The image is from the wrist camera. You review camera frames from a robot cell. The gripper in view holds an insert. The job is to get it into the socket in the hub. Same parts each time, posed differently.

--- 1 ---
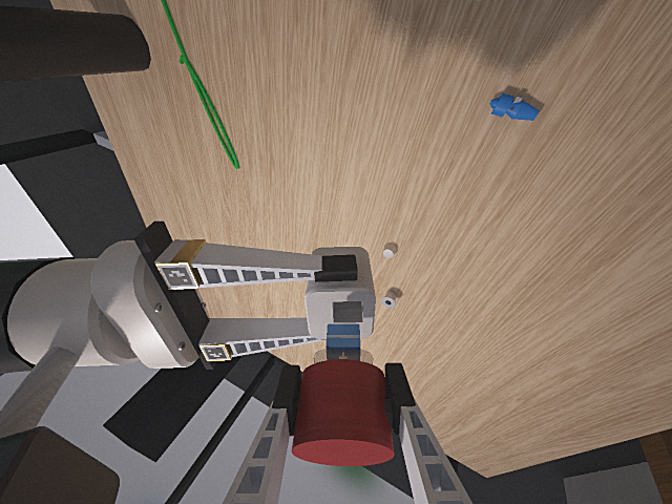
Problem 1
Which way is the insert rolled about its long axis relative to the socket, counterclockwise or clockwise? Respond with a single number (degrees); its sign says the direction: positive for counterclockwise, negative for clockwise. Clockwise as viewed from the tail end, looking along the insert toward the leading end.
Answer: 0

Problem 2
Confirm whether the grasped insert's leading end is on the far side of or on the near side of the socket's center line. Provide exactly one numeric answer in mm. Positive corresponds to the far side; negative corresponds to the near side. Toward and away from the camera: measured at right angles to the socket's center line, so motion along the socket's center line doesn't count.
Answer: 6.6
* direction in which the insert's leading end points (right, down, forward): [0.03, -0.57, 0.82]

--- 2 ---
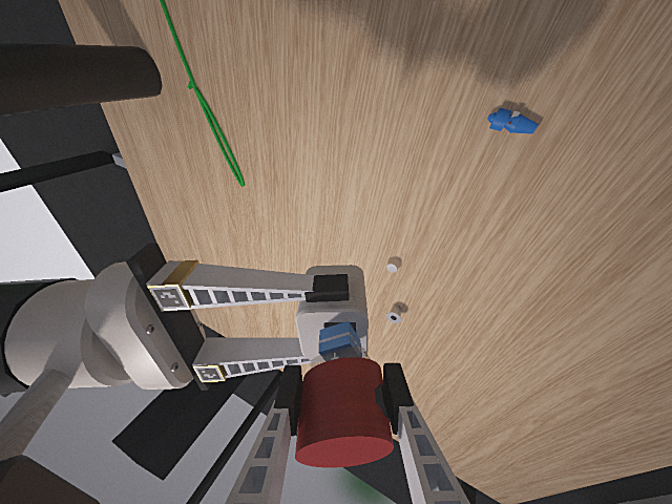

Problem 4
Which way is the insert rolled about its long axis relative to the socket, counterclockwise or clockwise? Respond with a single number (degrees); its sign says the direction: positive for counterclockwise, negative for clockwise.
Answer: 21

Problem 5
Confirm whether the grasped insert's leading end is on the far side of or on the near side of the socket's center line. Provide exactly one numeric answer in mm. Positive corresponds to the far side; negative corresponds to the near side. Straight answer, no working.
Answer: 0.0
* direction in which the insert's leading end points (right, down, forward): [0.00, -0.55, 0.83]

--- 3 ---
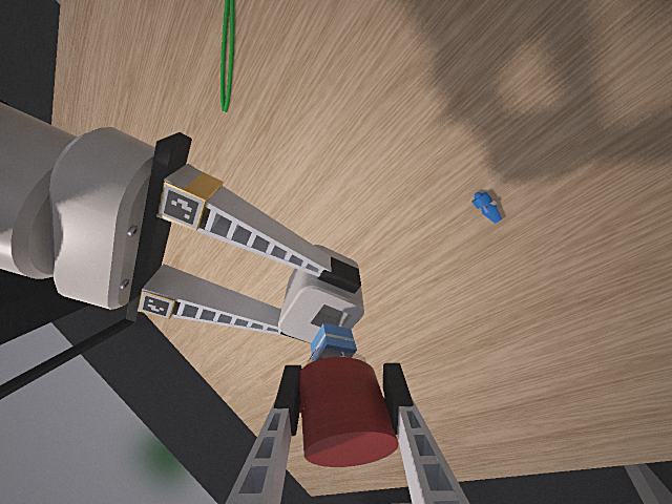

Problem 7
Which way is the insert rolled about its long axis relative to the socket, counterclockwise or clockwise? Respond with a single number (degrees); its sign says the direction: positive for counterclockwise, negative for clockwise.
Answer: 3

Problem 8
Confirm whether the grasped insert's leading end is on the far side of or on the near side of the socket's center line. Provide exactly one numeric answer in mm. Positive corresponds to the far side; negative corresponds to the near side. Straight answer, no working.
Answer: 5.8
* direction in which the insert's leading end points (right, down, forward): [-0.18, -0.51, 0.84]

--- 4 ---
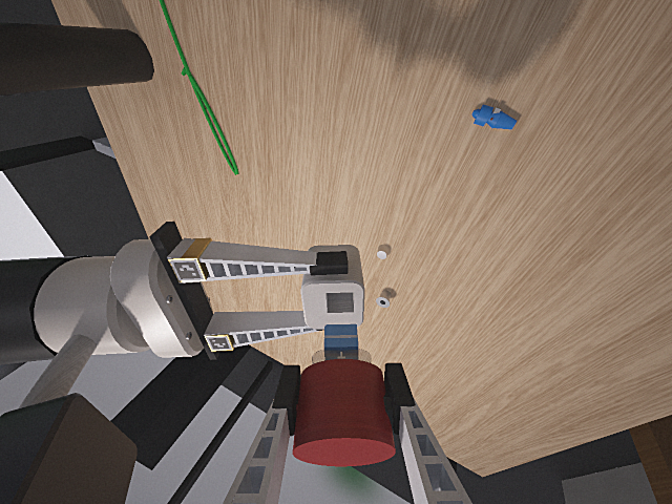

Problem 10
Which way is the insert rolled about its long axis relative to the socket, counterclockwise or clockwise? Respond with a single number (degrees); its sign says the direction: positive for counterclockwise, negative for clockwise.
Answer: 0

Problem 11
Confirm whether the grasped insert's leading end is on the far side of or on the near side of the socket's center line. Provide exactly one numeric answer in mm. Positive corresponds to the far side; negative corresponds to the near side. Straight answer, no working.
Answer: 0.0
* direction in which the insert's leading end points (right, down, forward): [0.00, -0.55, 0.83]

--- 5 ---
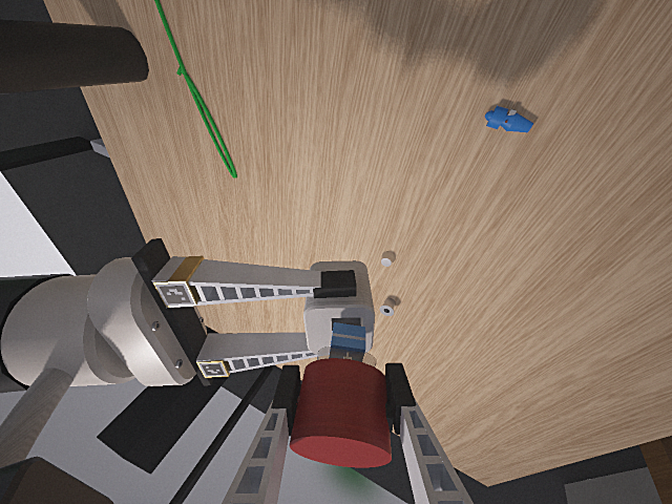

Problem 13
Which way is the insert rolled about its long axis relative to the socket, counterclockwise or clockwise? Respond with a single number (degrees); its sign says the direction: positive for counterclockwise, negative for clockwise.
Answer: -8

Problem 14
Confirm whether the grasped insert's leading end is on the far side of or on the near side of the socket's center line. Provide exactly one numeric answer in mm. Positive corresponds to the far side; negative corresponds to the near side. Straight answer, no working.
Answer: 0.1
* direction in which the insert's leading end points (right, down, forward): [0.09, -0.55, 0.83]

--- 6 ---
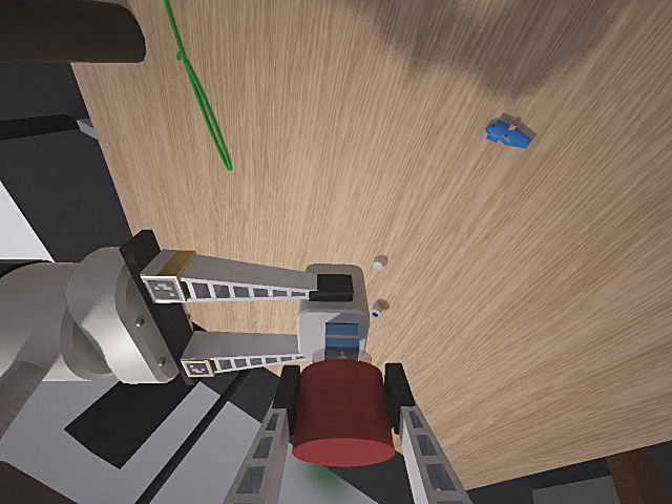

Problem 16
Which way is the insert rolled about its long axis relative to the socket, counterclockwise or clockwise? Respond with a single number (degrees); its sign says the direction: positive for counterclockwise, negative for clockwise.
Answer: 0

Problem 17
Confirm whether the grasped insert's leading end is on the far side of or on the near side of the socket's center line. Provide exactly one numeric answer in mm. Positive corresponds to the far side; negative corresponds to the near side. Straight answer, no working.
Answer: 0.0
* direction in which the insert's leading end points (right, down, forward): [0.00, -0.55, 0.83]

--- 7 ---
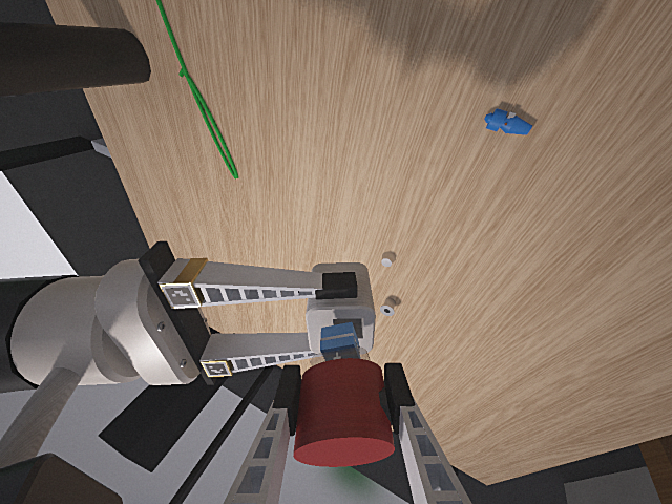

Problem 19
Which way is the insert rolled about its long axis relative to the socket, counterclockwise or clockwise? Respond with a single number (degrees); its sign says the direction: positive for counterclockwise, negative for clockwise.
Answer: 13

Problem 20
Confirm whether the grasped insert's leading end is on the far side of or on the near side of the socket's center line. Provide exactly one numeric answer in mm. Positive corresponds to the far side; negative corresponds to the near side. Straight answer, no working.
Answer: -2.8
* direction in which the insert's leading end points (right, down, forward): [0.00, -0.55, 0.83]

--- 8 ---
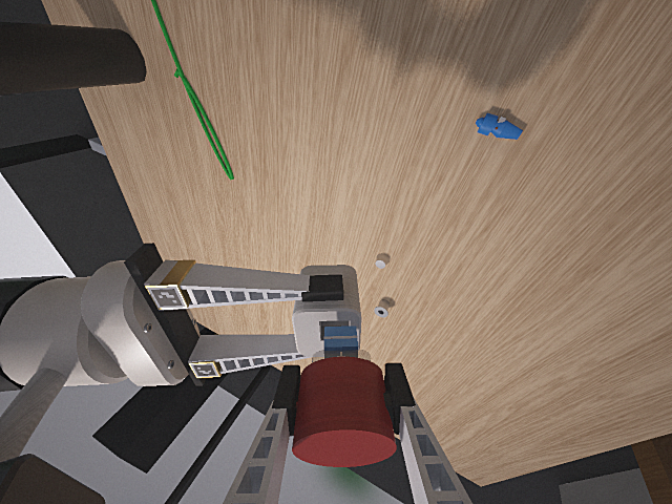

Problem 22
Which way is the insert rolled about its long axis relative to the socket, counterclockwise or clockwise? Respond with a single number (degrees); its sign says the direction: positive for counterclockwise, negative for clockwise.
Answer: 1

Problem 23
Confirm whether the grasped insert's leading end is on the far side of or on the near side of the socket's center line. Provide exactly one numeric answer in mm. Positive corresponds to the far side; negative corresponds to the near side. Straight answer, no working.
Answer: -2.4
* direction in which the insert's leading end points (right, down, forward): [-0.01, -0.47, 0.88]
